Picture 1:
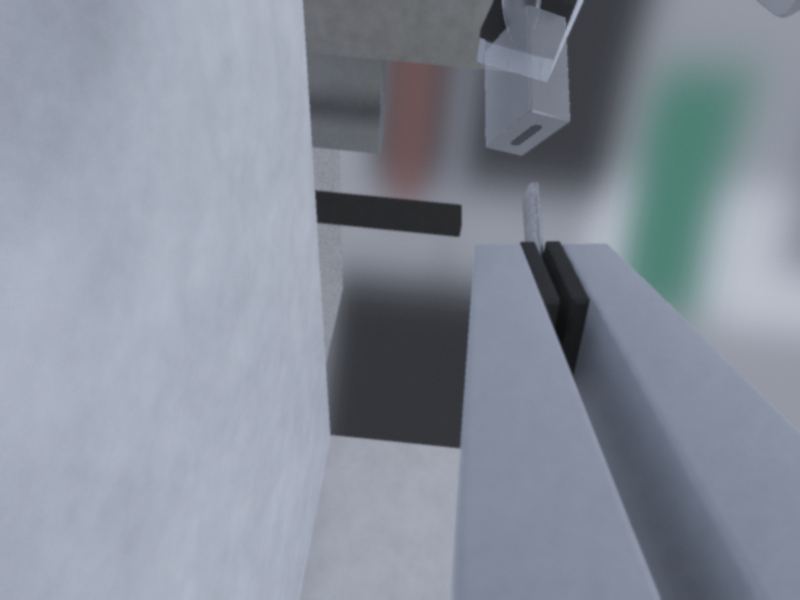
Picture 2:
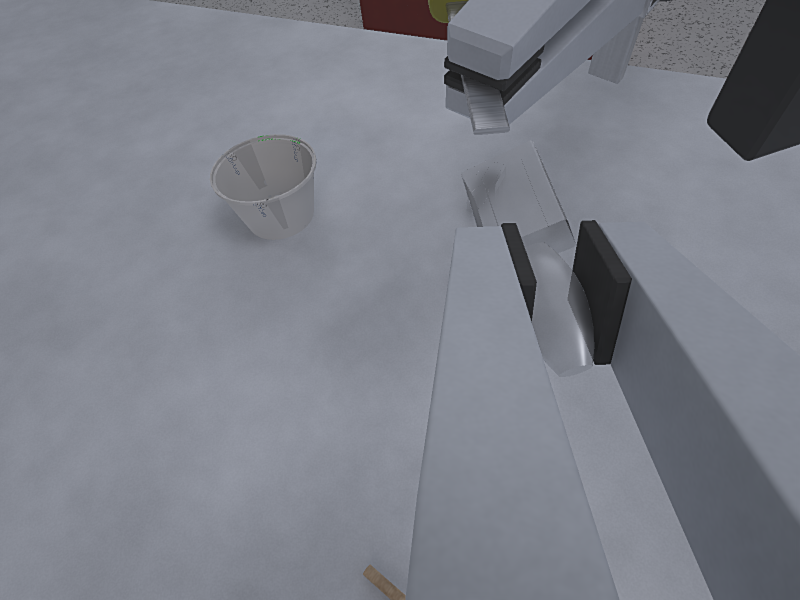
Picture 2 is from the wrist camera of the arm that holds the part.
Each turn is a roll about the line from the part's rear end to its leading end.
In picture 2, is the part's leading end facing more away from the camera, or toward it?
Away
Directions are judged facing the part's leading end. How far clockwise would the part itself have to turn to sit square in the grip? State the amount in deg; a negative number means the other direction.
-24
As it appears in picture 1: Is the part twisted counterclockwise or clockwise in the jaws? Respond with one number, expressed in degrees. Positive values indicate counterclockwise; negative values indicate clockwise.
-24
